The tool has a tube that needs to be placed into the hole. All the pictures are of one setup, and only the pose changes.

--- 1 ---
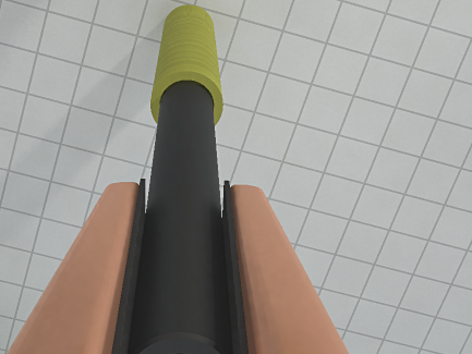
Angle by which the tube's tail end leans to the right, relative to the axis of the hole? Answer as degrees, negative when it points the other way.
0

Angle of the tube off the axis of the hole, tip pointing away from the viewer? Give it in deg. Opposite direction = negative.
0

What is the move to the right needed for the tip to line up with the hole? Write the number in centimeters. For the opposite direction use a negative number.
+0.01

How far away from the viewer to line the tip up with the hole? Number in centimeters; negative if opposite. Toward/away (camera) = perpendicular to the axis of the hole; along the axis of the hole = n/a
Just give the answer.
-0.01

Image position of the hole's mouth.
(186, 105)

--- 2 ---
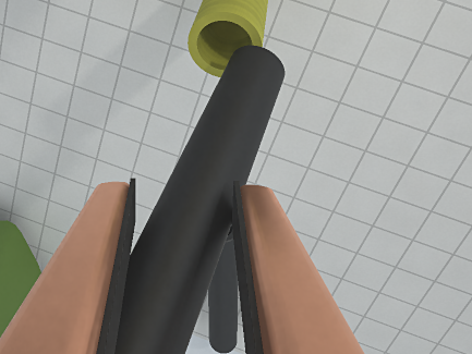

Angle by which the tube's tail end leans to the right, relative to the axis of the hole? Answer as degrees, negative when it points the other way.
-10

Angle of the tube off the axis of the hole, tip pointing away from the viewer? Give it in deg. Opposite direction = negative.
-11

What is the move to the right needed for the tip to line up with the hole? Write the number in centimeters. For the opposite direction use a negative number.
-0.74

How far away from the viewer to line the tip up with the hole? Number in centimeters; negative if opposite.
-0.14

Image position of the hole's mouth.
(224, 45)

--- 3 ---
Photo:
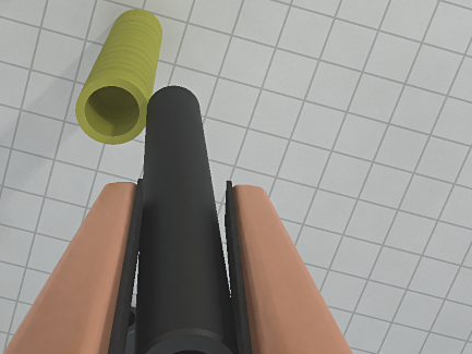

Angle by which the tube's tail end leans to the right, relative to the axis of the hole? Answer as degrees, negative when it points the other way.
+3

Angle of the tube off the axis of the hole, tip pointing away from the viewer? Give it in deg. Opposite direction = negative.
+1

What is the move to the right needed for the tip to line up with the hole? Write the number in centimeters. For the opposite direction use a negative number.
-1.28

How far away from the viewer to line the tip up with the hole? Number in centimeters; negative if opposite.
+0.31

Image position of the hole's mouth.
(112, 111)

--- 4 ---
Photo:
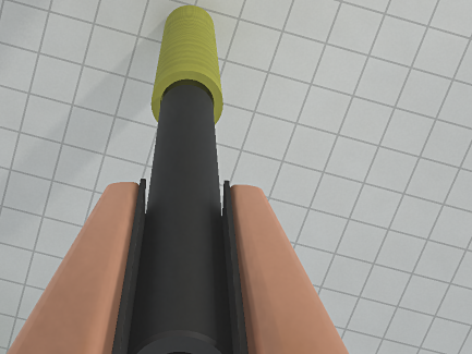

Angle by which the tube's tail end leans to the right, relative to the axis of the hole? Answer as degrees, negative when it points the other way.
0

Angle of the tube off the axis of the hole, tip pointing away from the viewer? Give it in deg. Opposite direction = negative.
0

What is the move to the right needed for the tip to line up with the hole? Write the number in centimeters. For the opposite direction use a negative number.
+0.01

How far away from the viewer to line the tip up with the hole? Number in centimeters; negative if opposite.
0.00

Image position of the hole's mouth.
(187, 104)

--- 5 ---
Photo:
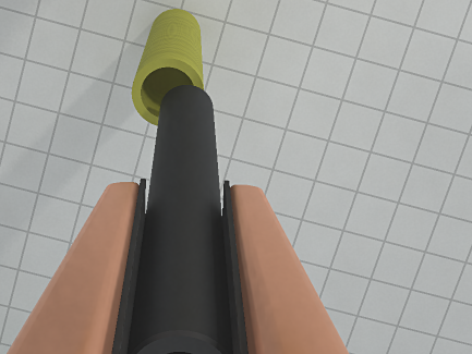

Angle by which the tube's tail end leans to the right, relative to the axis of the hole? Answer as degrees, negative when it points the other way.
0

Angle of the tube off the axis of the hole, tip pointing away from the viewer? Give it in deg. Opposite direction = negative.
-4

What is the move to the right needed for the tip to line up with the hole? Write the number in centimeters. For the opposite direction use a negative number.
-0.43

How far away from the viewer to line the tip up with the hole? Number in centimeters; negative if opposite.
-0.24

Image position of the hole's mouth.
(167, 93)

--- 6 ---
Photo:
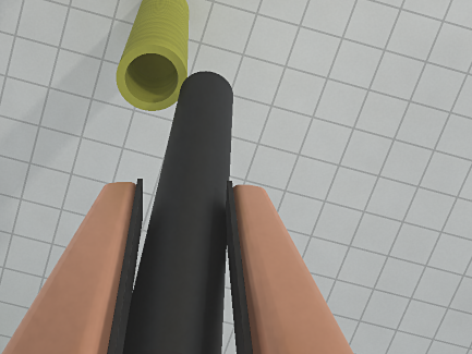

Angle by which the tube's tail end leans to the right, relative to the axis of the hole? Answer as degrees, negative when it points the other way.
-5

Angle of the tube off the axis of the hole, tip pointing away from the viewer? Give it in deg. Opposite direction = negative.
-6

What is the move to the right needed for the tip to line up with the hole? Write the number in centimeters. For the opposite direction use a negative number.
-1.20

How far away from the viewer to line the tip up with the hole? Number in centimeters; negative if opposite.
-0.08

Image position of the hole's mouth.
(151, 78)

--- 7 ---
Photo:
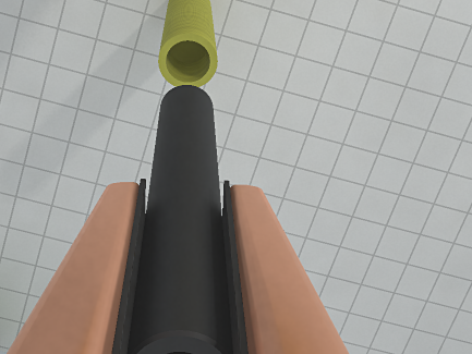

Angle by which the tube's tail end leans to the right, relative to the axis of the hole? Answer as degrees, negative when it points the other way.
0

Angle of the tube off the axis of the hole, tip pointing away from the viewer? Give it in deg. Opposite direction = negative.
0

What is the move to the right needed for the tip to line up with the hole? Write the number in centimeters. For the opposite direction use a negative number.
0.00

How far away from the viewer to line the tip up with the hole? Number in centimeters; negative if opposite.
0.00

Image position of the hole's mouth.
(187, 61)
